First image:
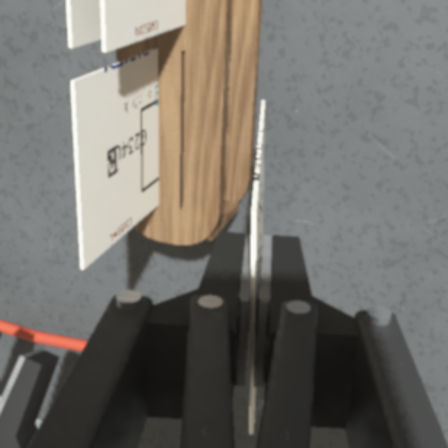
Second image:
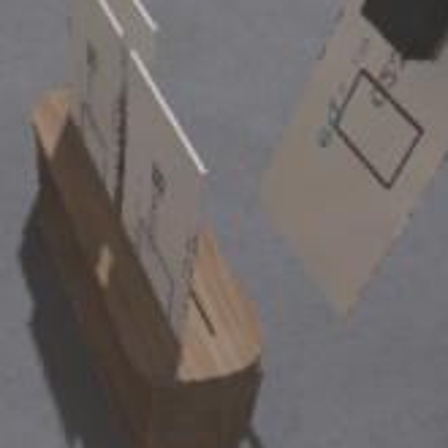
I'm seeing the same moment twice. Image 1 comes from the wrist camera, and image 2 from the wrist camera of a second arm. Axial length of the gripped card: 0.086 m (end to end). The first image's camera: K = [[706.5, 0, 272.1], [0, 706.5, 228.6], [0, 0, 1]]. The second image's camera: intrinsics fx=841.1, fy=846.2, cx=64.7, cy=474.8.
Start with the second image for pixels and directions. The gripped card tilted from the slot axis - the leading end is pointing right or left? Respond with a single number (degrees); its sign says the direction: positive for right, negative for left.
-13
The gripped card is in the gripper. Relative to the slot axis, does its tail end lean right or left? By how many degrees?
right, 13 deg
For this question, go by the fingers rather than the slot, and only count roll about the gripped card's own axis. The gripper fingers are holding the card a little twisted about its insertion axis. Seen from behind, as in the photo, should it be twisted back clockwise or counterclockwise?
Clockwise
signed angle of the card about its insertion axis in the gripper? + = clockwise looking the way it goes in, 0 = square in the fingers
-3°
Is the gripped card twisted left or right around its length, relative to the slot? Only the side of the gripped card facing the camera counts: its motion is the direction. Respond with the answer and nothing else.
right
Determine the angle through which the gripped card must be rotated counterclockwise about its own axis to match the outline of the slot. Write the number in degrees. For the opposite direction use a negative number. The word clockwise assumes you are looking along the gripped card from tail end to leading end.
-3
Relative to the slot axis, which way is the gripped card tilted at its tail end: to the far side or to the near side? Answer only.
far side
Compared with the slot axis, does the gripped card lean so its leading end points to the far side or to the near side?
near side
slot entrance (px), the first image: [182, 134]
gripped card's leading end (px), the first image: [262, 183]
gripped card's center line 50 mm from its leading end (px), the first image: [257, 254]
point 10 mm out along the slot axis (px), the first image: [170, 142]
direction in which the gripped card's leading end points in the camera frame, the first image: [0.01, -0.42, 0.91]
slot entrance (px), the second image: [180, 270]
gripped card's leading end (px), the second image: [297, 253]
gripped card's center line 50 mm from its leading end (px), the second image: [391, 78]
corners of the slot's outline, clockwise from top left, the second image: [150, 215], [154, 215], [215, 333], [210, 334]
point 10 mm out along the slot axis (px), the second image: [184, 242]
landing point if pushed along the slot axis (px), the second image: [292, 273]
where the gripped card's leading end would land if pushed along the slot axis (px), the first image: [268, 176]
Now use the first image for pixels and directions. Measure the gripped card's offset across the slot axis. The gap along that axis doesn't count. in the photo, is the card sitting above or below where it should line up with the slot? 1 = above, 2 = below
2
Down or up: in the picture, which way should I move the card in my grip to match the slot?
up
